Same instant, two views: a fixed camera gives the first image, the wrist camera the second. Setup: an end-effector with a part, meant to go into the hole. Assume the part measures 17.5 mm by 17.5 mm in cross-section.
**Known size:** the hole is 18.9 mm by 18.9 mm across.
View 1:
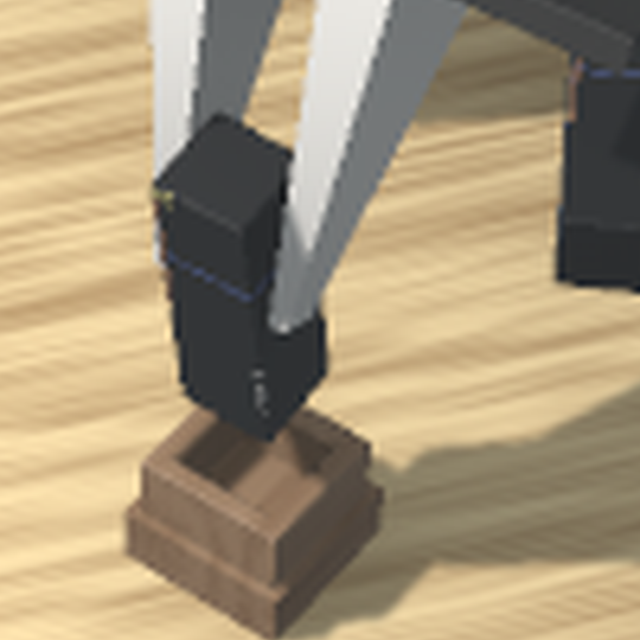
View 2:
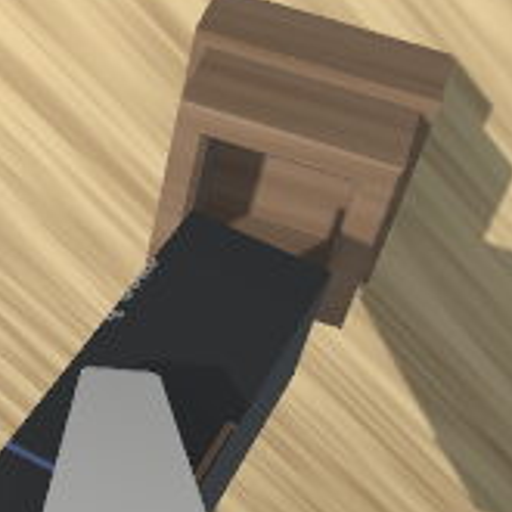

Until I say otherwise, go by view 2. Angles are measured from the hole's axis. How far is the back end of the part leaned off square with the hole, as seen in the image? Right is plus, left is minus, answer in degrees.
-9°
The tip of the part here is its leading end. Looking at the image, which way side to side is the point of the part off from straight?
Right
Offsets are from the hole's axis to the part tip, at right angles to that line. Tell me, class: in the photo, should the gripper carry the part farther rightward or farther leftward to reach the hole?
It should carry it farther leftward.
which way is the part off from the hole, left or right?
right
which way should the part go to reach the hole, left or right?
left
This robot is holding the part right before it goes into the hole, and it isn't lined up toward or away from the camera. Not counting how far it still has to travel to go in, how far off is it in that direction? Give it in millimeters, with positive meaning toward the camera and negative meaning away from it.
+1.3 mm
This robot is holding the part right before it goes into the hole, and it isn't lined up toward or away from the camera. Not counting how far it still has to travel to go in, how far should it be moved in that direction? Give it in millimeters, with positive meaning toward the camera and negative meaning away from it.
-1.3 mm
